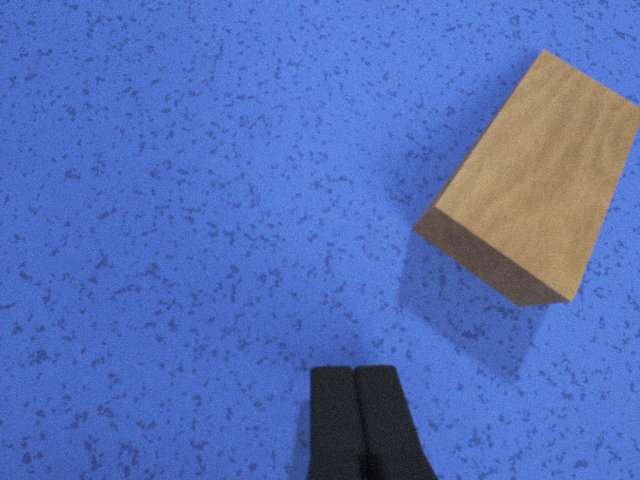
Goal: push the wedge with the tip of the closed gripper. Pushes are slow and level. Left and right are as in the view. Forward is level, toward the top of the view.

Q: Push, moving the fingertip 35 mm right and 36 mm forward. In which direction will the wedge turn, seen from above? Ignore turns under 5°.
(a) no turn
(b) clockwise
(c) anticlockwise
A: a

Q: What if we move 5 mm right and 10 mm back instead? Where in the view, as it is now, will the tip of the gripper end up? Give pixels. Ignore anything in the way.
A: (375, 428)
